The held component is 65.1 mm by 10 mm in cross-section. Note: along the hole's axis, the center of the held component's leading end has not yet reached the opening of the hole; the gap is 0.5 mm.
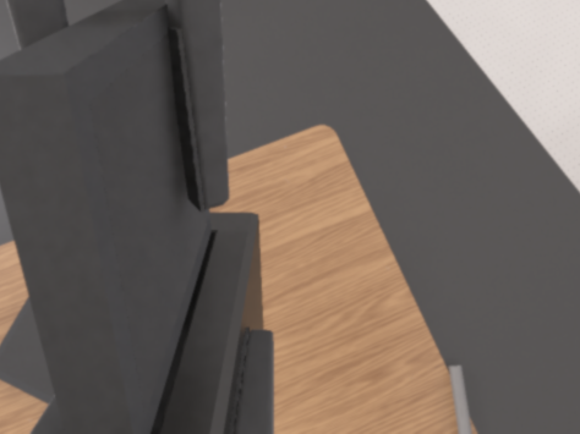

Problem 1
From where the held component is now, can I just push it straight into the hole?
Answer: Yes. It's lined up and straight, so guide it straight in.

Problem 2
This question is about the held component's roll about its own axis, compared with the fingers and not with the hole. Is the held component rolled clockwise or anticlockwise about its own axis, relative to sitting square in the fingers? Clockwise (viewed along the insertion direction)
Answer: clockwise

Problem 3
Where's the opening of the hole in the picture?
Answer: (160,320)

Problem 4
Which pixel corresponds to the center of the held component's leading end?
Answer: (161,317)

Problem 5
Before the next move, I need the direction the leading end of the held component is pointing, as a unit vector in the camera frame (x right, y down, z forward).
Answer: [0.00, 0.92, 0.40]

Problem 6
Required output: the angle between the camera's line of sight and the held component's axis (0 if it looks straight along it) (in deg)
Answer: 49.9 deg

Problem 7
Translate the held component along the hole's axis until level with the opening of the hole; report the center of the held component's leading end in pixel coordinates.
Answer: (161,319)

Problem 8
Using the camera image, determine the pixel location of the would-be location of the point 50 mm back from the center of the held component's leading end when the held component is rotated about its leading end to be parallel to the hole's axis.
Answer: (129,88)

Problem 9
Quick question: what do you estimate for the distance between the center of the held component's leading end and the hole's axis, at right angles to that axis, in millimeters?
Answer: 0.2 mm
